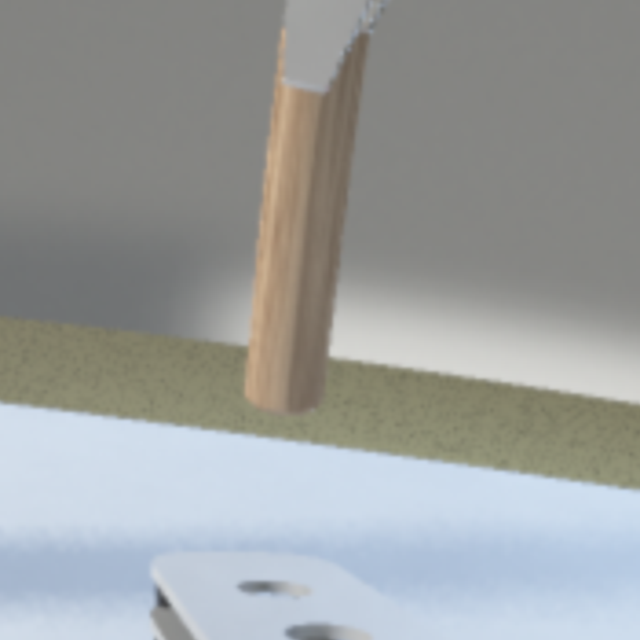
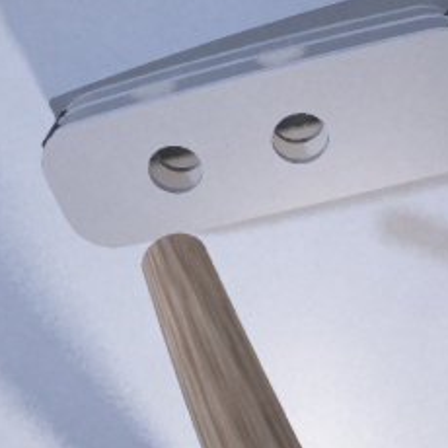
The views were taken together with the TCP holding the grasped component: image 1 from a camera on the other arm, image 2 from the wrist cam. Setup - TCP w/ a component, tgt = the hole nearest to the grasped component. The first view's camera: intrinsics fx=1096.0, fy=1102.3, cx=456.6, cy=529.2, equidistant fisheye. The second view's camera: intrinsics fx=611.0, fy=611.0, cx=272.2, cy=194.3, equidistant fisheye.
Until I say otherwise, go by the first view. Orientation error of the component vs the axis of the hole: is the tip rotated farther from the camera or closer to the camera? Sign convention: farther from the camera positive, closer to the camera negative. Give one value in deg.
19
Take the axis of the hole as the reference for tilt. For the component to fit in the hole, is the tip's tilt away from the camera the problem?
Yes
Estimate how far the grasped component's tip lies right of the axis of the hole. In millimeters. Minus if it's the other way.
-1
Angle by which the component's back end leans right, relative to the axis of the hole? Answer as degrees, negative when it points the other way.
1
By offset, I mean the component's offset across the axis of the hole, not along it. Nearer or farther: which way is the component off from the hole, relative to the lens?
Nearer
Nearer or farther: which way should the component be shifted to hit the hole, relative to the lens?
Farther
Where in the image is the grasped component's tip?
(283, 404)
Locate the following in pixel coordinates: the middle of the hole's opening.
(274, 588)
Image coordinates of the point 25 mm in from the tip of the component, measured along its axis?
(294, 298)
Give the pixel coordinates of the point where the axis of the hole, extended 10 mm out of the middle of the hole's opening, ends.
(277, 547)
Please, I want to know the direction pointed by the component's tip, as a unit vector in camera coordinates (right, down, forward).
[-0.15, 0.88, 0.46]
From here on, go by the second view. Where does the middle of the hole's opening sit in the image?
(175, 170)
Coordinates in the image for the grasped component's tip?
(173, 256)
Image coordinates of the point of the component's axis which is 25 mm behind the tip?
(197, 318)
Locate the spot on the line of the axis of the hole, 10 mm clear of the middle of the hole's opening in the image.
(171, 186)
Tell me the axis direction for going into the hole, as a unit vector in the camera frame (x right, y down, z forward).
[-0.02, -0.55, 0.84]
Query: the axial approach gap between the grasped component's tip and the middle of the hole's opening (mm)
44
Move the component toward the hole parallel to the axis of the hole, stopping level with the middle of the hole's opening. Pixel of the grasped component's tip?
(187, 172)
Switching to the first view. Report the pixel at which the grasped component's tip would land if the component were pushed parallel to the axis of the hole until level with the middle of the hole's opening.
(270, 592)
